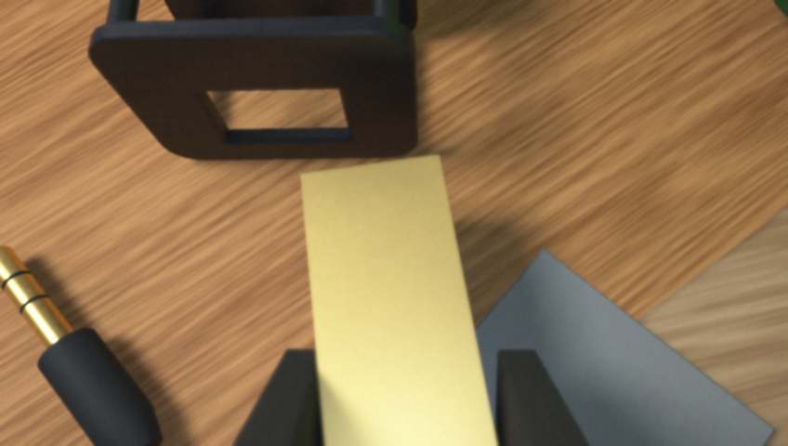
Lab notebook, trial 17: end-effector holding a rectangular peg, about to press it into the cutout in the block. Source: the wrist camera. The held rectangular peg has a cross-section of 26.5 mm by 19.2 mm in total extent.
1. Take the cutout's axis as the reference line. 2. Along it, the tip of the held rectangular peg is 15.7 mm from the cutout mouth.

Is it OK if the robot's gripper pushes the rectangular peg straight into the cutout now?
Not yet. Tilt the rectangular peg's rear end 8° left and 7° away from the camera, pivoting on its leading end. Shift the rectangular peg 20 mm left and 3 mm away from the camera. Then push it straight in.
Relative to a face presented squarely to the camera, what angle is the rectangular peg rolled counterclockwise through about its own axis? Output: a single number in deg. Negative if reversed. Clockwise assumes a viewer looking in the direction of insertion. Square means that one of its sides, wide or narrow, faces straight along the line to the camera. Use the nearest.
-1
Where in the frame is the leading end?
(372, 185)
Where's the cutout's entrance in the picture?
(278, 119)
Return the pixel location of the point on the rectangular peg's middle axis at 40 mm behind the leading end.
(401, 382)
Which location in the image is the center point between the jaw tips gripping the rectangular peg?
(410, 408)
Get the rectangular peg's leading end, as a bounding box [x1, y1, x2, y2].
[303, 154, 435, 214]
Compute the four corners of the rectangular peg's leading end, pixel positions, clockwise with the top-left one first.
(303, 172), (435, 154), (432, 197), (316, 214)
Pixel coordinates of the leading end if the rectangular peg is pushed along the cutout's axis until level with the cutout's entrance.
(373, 117)
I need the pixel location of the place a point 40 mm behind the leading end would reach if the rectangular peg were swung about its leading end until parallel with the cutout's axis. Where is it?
(368, 388)
